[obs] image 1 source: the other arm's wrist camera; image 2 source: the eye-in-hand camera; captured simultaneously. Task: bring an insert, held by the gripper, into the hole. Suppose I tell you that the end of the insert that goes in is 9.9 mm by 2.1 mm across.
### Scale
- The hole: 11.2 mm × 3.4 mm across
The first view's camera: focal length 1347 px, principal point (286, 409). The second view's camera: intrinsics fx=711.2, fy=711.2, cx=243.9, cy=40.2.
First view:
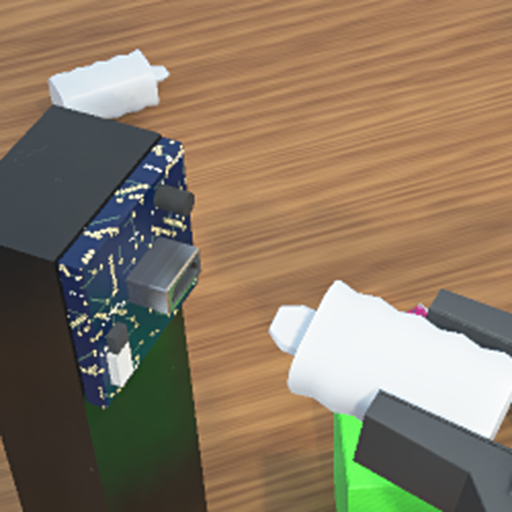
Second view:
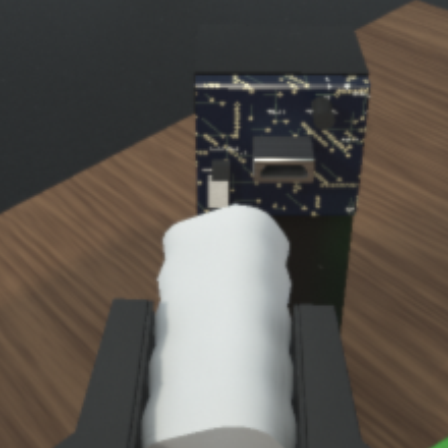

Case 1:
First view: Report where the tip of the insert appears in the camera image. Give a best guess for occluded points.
(275, 318)

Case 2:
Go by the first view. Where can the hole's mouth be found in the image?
(185, 281)

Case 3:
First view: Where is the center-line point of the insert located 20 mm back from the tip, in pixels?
(367, 360)

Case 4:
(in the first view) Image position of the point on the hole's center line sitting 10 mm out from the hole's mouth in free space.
(226, 294)

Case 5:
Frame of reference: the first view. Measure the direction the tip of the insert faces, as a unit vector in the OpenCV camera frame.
[-0.89, -0.41, 0.19]

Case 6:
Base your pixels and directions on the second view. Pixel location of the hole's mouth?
(284, 171)

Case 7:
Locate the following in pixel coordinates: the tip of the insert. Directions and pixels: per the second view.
(227, 209)

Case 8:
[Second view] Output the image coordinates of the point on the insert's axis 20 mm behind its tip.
(224, 296)

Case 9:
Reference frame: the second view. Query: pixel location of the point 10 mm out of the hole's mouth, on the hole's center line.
(286, 198)

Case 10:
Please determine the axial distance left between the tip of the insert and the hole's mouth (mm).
28.6

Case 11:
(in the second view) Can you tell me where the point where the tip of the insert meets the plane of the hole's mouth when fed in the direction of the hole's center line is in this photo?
(228, 129)

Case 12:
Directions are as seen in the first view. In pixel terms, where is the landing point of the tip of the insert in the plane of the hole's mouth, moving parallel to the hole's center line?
(147, 279)

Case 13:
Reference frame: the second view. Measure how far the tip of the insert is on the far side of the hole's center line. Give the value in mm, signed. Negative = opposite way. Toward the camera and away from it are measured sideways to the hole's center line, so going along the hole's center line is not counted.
-13.5

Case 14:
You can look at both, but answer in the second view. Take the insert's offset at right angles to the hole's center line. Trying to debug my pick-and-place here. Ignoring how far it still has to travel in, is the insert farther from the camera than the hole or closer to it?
Closer

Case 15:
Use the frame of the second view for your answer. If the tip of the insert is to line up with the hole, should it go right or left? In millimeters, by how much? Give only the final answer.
13.0 mm right

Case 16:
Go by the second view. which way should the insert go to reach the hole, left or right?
right

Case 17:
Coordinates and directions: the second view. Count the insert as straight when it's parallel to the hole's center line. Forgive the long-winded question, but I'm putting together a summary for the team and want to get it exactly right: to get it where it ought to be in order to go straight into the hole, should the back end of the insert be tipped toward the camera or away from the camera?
Toward

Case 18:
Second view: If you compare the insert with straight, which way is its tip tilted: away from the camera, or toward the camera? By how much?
Toward the camera, 9 degrees

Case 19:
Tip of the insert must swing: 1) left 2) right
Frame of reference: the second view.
1

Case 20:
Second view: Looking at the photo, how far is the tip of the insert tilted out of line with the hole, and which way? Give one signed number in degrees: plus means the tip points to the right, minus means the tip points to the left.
2°

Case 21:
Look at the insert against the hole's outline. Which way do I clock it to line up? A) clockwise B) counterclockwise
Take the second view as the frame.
A

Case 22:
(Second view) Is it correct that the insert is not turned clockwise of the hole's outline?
Yes

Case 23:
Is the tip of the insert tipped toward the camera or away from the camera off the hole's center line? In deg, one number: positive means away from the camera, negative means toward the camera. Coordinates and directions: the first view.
-6

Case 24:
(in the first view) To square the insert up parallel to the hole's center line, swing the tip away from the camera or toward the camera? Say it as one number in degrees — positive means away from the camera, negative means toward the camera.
6
